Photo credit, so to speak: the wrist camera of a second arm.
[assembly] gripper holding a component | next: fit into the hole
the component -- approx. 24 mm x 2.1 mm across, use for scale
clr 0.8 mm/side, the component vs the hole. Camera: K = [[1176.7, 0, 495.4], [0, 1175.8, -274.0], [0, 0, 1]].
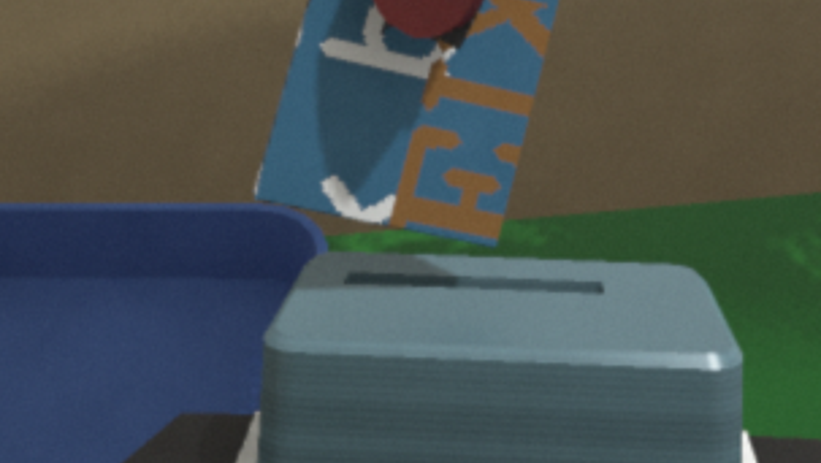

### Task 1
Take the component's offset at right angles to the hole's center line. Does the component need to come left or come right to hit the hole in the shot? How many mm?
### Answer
Right, 9.8 mm

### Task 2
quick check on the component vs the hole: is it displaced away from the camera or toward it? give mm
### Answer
toward the camera, 4.6 mm

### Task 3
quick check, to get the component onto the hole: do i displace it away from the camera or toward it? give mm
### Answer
away from the camera, 4.6 mm

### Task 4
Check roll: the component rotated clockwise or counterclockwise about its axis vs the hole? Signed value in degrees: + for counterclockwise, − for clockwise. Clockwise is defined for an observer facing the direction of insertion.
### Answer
16

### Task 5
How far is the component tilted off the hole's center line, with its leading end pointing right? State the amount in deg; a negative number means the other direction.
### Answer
-13

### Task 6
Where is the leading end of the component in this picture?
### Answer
[376, 221]

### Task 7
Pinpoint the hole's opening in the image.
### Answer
[474, 282]

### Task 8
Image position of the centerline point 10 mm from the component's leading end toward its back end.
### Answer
[404, 116]

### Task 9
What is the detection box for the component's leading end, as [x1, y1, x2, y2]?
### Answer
[253, 192, 495, 248]

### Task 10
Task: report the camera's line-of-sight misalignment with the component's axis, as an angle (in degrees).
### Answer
75°

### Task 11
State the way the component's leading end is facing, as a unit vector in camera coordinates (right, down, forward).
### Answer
[-0.26, 0.96, -0.14]

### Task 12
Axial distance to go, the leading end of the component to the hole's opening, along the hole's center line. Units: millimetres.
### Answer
6.8 mm

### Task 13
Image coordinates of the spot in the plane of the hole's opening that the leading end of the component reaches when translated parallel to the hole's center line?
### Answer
[372, 296]

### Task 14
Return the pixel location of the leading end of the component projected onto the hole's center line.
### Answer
[476, 210]
